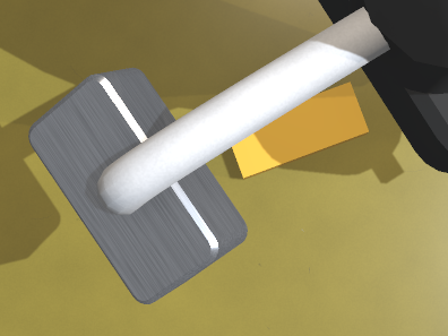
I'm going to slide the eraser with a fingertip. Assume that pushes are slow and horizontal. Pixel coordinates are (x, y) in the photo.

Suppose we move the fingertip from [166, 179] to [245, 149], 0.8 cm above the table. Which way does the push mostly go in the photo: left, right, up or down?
right

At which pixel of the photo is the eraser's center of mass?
[296, 131]

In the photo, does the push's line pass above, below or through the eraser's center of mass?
Through it

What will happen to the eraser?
It slides along with almost no turn.
